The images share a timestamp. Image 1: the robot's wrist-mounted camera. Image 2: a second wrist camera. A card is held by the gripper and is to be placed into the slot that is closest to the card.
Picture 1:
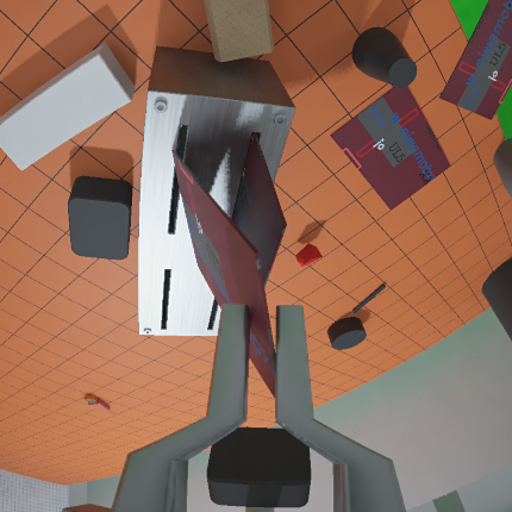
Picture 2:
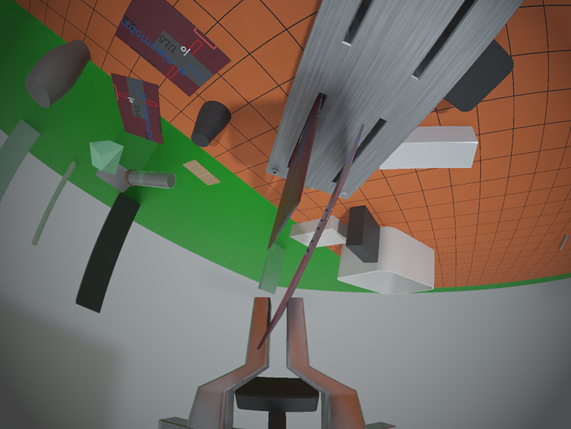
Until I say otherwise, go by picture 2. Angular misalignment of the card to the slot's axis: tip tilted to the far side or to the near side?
Near side
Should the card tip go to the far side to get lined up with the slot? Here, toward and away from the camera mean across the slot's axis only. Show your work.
Picture 2: tip at [353, 155], slot at [355, 156]
Picture 1: tip at [185, 211], slot at [176, 185]
Let g be the gap along the axis, d the offset away from picture 2's camera, and s the offset to the right in picture 2
s ≈ -0.8 mm
In picture 2 it looks -0.5 mm out along the axis: 0.74 g + 0.67 d = -0.5
In picture 1 it looks 11.1 mm out along the axis: 0.6 g - 0.76 d + 0.25 s = 11.1
Solving: g = 7.5 mm, d = -9.0 mm
=> Yes
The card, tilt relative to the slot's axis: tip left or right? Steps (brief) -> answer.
Tip at [353, 155]
50 mm back along its center line: [309, 254]
If it were straight, that would be at [342, 258]
The difference has a component of 35.6 px left
At about 2.53 px/mm, that's 35.6 / 2.53 = 14.1 mm
Its rear end leans asin(14.1 / 50) = 16° that way, so its tip points right
=> Right
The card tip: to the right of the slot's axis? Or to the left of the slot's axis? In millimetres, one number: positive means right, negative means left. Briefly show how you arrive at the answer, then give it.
Tip at [353, 155], slot at [355, 156]
Gap along the axis ≈ 7.5 mm
Pushed straight in, it lands at [354, 144]
Its miss has a component of 1.5 px left
Scale that way ≈ 1.98 px/mm
Offset = 1.5 / 1.98 = 0.8 mm
=> -0.8
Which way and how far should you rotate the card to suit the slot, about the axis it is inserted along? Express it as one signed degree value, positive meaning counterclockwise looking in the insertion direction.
-15°
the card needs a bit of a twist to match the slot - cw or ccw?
cw
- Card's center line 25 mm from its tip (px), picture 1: [201, 237]
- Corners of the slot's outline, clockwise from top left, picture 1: [180, 125], [187, 126], [174, 233], [168, 233]
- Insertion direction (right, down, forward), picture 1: [-0.20, -0.57, 0.80]
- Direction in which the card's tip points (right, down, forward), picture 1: [-0.42, -0.27, 0.87]
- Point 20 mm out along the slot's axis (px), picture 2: [352, 188]
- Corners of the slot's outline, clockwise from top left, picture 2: [380, 119], [385, 121], [336, 183], [332, 182]
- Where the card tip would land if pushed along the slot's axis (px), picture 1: [185, 200]
